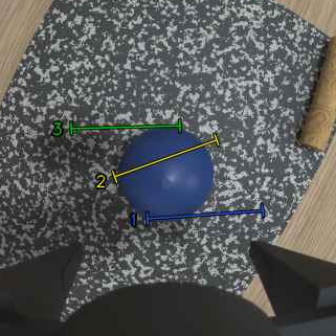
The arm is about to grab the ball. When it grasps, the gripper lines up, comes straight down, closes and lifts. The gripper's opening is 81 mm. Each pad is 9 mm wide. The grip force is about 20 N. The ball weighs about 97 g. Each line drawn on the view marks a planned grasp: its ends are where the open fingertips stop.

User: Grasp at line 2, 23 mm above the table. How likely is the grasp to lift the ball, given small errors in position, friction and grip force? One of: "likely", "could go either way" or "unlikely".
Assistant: likely
